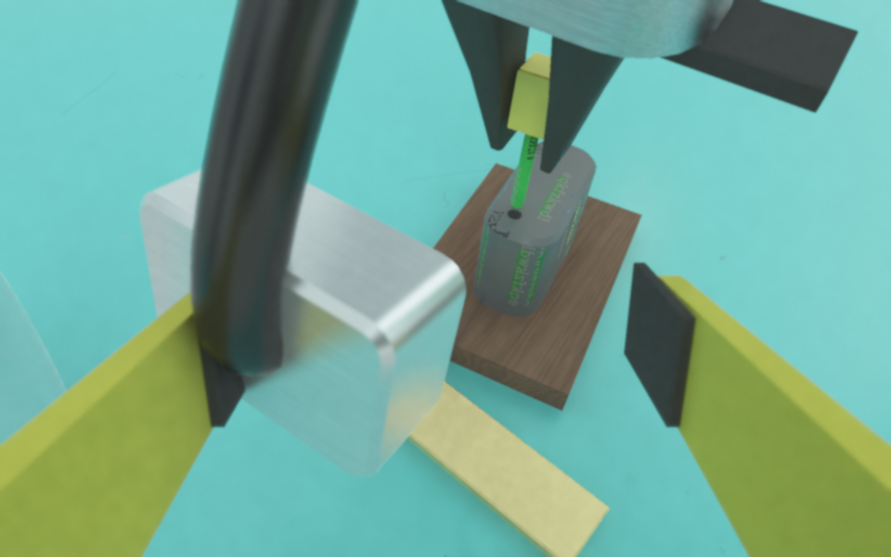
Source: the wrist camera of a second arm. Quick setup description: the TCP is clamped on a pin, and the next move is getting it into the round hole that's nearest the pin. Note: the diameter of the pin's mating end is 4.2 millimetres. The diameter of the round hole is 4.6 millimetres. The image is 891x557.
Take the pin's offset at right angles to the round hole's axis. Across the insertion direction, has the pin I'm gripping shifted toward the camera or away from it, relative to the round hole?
It has shifted away from the camera.
